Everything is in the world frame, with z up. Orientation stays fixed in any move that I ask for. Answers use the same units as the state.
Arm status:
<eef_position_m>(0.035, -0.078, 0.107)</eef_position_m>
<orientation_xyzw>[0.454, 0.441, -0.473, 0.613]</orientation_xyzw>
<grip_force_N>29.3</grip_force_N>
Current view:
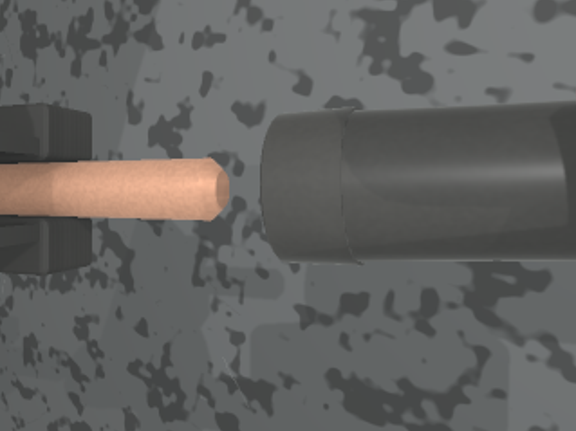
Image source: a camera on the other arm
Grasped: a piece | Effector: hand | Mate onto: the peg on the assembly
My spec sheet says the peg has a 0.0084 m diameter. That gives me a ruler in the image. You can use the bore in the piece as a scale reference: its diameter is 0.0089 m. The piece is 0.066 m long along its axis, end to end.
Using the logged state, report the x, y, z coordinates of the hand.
(0.035, -0.078, 0.107)
